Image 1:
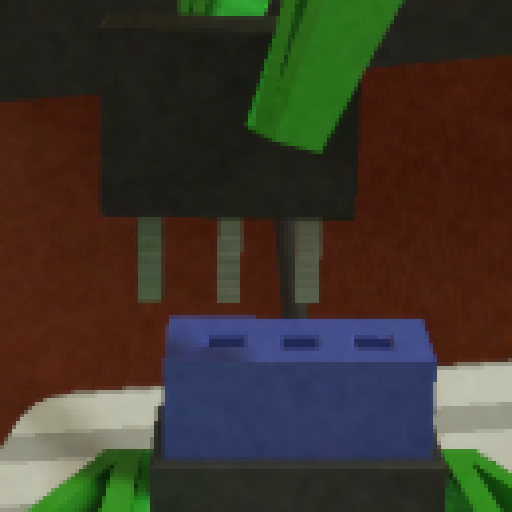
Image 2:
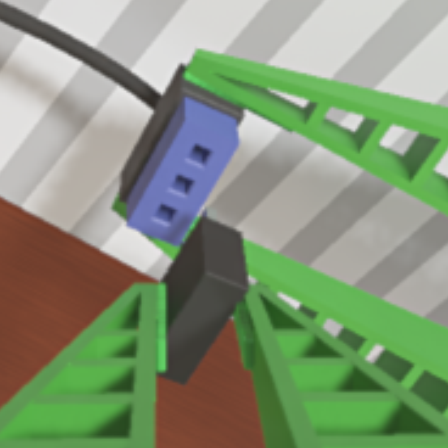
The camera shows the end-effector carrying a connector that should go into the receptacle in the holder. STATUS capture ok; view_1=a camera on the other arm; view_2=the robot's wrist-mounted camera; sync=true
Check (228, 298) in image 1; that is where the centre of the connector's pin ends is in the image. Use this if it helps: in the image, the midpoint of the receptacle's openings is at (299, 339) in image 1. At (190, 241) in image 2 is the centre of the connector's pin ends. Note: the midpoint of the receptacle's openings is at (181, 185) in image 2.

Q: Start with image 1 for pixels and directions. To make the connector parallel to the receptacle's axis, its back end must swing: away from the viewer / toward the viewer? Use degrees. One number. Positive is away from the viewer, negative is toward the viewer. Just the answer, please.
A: 0
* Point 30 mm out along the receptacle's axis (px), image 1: (306, 67)
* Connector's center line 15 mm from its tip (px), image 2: (192, 285)
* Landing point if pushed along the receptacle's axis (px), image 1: (227, 359)
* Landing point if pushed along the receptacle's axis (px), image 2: (189, 223)
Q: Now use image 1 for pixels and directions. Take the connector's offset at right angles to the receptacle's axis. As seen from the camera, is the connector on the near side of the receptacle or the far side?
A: near
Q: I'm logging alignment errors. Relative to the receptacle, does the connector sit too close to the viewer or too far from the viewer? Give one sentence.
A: It sits too close to the viewer.
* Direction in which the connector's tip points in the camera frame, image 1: [-0.03, 0.96, 0.28]
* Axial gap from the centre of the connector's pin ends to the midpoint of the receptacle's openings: 6.8 mm
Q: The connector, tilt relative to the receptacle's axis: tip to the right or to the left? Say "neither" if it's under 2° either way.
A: neither
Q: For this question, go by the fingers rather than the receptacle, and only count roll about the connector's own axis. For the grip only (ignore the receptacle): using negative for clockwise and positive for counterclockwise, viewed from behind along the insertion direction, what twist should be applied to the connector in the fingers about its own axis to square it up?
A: 26°
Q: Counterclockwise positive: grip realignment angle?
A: +26°
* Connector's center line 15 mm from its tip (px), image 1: (230, 157)
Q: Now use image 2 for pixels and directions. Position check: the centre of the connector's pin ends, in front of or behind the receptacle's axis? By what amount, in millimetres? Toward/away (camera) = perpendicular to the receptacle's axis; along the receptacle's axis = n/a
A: 9.4 mm behind
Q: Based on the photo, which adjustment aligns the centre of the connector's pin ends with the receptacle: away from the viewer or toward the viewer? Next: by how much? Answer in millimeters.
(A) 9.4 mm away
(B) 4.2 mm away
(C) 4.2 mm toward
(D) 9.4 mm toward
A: D
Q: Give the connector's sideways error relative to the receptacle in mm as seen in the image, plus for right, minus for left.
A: +1.3 mm
